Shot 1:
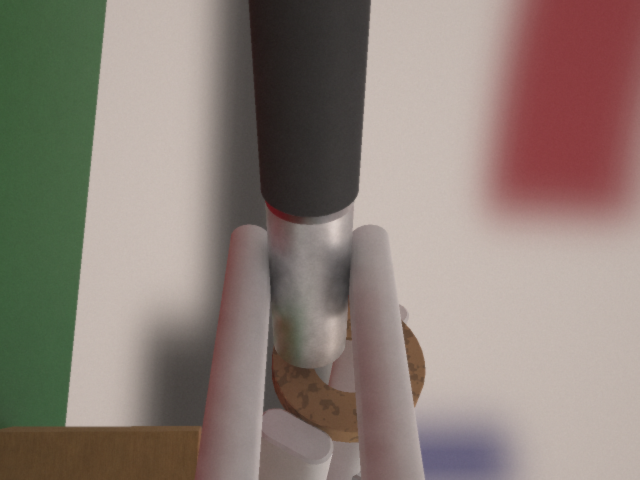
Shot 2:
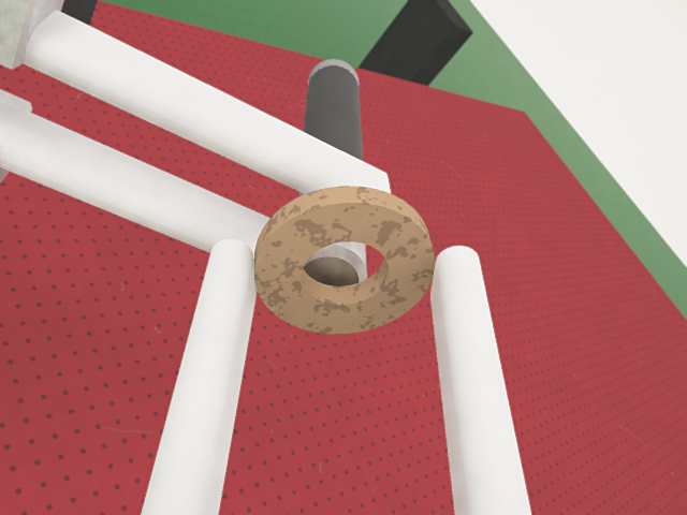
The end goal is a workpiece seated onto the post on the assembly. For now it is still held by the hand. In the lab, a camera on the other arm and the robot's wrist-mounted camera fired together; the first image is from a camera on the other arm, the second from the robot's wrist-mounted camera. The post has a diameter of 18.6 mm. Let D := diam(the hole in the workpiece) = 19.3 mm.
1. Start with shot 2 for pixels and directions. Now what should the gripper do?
Swing the workpiece's tail end 5.1 degrees to the left and 6.6 degrees nearer to the camera, pivoting on its leading end. Shift the workpiece 0.3 cm to the left and 1.0 cm further from the camera. Then guide it straight on.
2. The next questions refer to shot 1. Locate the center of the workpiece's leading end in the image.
(348, 358)
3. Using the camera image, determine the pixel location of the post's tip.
(309, 344)
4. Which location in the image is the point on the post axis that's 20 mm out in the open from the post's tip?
(309, 391)
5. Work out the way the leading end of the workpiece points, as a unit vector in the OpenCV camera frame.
[0.06, -0.67, -0.74]
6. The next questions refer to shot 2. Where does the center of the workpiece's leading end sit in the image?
(342, 256)
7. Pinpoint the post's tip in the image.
(328, 281)
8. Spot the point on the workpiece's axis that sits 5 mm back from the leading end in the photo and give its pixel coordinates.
(344, 271)
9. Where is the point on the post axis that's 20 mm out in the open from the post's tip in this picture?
(327, 338)
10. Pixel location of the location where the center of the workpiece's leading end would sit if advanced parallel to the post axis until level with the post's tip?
(342, 247)
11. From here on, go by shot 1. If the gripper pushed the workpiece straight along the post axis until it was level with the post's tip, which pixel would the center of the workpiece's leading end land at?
(349, 350)
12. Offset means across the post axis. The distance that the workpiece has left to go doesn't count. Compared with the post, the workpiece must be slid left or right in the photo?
Left
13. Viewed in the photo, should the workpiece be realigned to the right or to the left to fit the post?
Left
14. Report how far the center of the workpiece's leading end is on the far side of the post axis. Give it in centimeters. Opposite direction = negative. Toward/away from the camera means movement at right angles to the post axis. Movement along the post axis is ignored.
-0.1
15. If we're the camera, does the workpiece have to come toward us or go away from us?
away from us
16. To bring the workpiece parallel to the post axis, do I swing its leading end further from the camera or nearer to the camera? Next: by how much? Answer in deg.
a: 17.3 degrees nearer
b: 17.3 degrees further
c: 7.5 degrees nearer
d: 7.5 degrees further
d
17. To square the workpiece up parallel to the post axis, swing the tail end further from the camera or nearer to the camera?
nearer
